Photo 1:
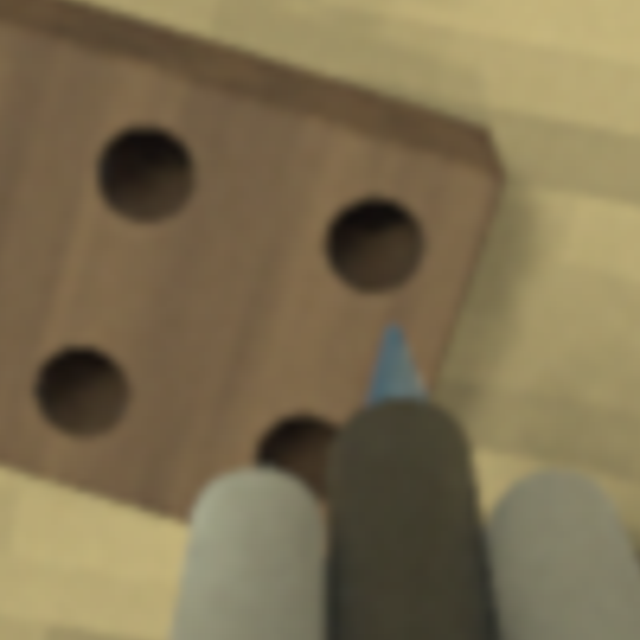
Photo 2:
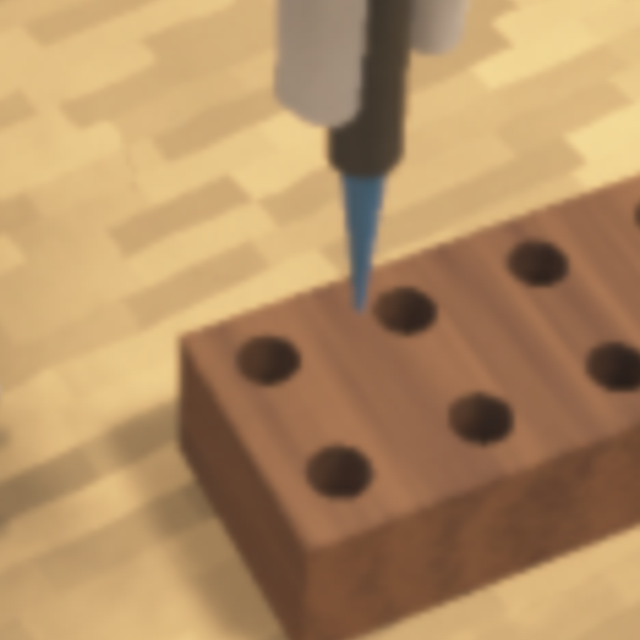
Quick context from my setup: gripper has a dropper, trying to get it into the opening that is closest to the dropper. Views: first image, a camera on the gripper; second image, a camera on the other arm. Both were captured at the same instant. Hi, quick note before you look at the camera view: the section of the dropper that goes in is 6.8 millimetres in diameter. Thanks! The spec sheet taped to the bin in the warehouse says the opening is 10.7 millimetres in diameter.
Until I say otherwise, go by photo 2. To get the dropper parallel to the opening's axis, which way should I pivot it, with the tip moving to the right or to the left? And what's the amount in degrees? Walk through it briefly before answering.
Tip at (358, 308)
50 mm back along its center line: (369, 20)
If it were straight, that would be at (381, 26)
The difference has a component of 12.6 px to the left
At about 8.32 px/mm, that's 12.6 / 8.32 = 1.5 mm
Its tail end leans asin(1.5 / 50) = 2° that way, so its tip points to the right
Answer: Left, 2 deg
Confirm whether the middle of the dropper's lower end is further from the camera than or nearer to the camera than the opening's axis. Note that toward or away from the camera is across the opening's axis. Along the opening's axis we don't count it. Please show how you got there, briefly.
Photo 2: tip at (358, 308), opening at (339, 472)
Photo 1: tip at (393, 332), opening at (374, 245)
Let g be the gap along the axis, d the offset away from photo 2's camera, and s the offset to the right in photo 2
s ≈ 0.9 mm
In photo 2 it looks 22.7 mm out along the axis: 0.62 g + 0.79 d = 22.7
In photo 1 it looks 1.4 mm across the axis (right is positive): -0.76 d - 0.65 s = 1.4
Solving: g = 39.9 mm, d = -2.6 mm
Answer: Nearer
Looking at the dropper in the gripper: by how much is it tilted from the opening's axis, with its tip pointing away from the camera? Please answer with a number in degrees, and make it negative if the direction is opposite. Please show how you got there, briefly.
Tip at (358, 308)
50 mm back along its center line: (369, 20)
If it were straight, that would be at (381, 26)
The difference has a component of 5.2 px further from the camera
At about 5.49 px/mm, that's 5.2 / 5.49 = 0.9 mm
Its tail end leans asin(0.9 / 50) = 1° that way, so its tip points nearer to the camera
Answer: -1
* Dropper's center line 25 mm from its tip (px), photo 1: (400, 443)
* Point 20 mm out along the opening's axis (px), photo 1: (375, 296)
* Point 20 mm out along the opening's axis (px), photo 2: (345, 388)
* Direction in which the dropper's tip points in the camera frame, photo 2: [0.04, 0.65, 0.76]
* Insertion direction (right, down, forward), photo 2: [0.02, 0.63, 0.77]
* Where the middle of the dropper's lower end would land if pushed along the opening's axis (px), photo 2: (344, 486)
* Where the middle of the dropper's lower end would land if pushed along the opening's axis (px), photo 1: (387, 222)
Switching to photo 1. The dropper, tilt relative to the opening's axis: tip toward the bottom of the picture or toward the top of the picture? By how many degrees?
Up, 2 deg
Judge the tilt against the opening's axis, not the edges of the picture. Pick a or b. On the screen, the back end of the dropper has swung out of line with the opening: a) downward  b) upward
a
